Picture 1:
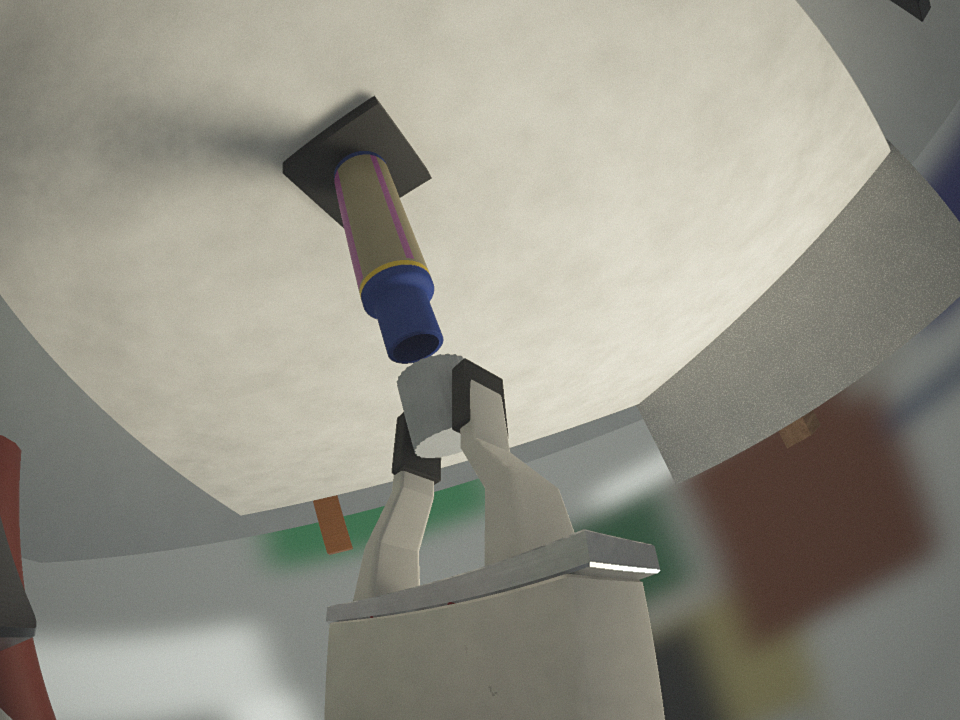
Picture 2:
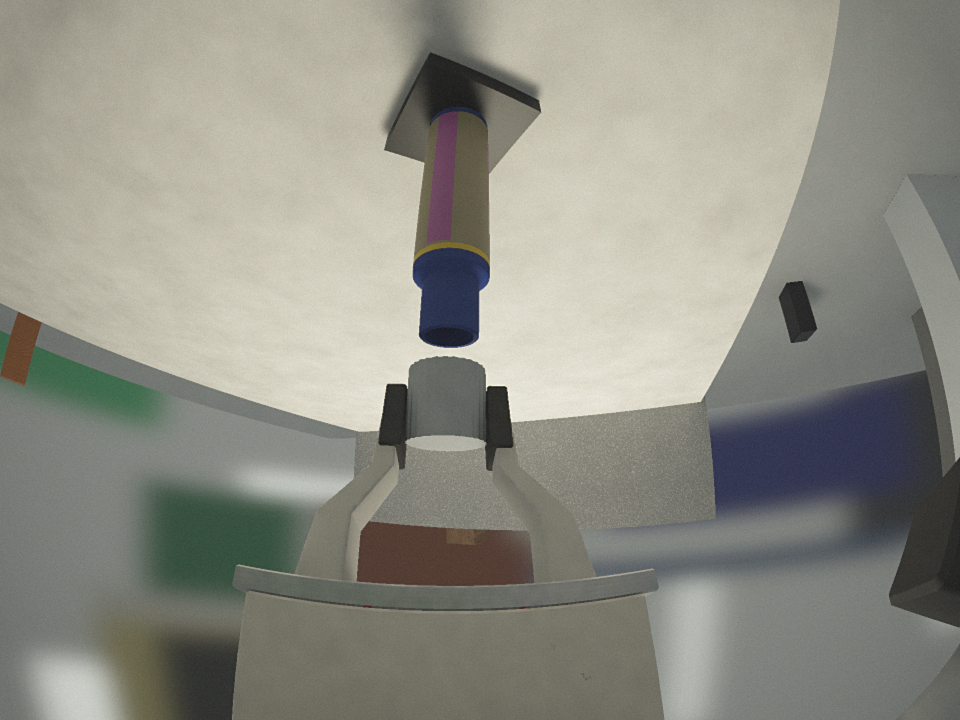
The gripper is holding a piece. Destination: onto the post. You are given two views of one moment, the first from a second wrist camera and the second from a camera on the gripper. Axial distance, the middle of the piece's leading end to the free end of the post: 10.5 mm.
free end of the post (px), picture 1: (416, 348)
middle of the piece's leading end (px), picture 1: (433, 375)
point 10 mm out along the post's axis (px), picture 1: (424, 373)
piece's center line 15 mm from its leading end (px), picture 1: (446, 415)
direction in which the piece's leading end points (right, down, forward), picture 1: [-0.31, -0.82, 0.48]
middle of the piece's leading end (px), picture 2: (447, 371)
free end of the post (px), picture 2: (448, 337)
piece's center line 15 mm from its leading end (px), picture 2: (446, 415)
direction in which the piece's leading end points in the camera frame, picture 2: [-0.01, -0.92, 0.40]
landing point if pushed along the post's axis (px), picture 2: (448, 341)
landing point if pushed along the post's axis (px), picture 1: (424, 349)

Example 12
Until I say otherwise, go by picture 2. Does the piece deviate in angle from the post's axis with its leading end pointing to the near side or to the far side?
far side

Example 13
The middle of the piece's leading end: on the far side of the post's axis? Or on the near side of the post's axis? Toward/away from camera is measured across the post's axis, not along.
far side

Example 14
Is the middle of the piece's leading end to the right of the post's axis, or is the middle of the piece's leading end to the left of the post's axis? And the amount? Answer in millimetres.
0.2 mm left

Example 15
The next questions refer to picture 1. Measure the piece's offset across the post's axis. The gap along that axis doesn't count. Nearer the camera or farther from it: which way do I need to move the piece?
Nearer the camera.

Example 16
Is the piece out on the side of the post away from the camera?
Yes
